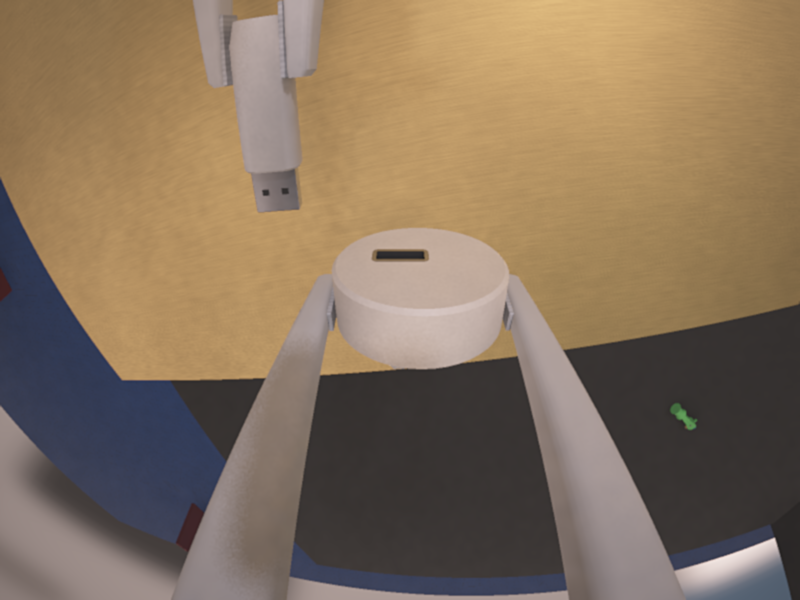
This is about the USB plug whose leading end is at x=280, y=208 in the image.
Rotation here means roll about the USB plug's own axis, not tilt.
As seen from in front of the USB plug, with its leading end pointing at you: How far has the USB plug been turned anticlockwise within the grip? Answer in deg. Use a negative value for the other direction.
-18
